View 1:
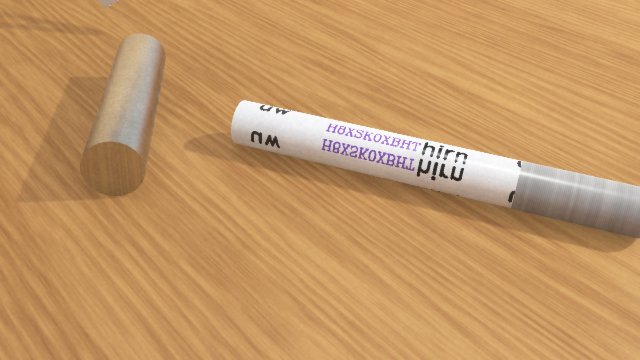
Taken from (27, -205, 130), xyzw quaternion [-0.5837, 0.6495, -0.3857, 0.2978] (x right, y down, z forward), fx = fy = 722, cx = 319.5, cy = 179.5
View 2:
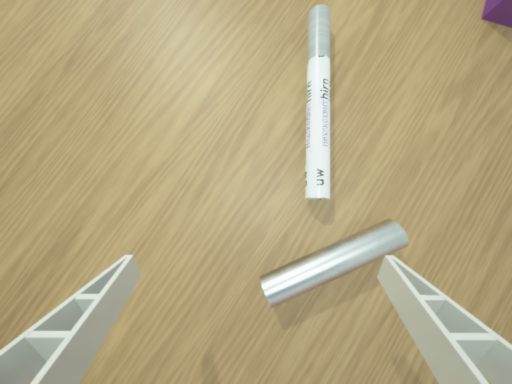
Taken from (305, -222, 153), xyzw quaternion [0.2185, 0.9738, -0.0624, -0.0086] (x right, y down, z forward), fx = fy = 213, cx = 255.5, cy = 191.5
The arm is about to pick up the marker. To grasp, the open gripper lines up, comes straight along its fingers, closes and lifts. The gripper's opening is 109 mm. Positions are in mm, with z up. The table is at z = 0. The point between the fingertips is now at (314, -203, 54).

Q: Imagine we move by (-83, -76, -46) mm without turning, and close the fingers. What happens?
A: It's held firmly, and lifts cleanly.

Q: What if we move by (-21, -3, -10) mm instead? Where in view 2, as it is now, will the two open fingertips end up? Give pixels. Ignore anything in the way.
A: (185, 238) and (403, 238)

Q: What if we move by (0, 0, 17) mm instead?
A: (111, 276) and (407, 276)
